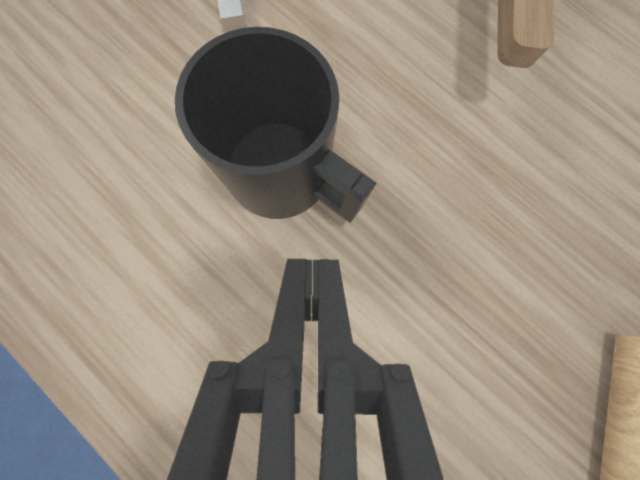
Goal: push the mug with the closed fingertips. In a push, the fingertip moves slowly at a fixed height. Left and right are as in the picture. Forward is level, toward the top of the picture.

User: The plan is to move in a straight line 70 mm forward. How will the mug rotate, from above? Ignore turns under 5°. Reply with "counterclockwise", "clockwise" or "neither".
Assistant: counterclockwise
